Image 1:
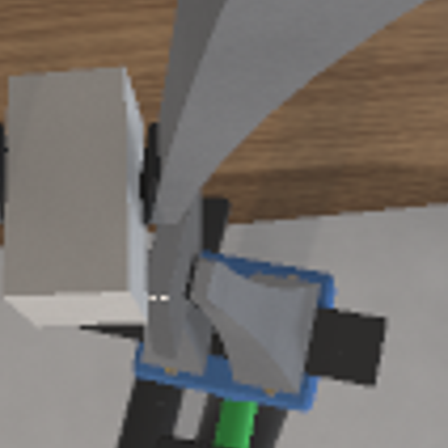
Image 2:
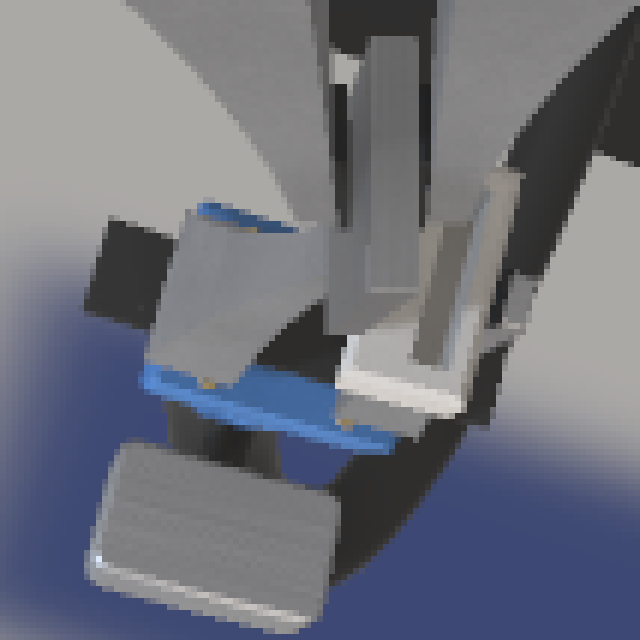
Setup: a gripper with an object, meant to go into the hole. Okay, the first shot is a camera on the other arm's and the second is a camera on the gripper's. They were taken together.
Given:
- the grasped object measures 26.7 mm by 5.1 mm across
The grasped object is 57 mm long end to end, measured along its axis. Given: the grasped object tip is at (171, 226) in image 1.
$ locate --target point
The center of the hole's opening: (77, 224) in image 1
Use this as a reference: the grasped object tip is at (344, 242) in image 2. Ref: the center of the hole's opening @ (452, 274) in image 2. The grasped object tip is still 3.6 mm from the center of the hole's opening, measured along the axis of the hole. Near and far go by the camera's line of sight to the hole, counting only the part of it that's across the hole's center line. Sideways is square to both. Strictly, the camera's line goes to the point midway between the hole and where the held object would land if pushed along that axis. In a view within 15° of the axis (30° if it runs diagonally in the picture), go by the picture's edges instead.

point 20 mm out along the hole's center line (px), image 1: (96, 254)
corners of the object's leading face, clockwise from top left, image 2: (328, 150), (363, 151), (361, 335), (326, 335)
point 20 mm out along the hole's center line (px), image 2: (469, 250)
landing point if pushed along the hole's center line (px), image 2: (343, 246)
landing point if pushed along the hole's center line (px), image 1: (169, 220)

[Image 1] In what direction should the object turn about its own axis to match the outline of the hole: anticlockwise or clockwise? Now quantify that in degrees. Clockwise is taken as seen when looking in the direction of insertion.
clockwise, 15°

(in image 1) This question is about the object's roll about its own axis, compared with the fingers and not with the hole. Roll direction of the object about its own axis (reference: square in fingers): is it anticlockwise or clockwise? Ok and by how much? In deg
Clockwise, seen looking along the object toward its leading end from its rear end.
0°

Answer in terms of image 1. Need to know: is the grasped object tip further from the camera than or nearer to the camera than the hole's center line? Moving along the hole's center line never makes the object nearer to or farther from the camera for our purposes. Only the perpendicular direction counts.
nearer

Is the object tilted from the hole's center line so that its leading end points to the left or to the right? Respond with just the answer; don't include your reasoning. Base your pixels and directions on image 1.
right

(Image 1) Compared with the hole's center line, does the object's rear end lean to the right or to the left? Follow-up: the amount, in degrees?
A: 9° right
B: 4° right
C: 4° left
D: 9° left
C
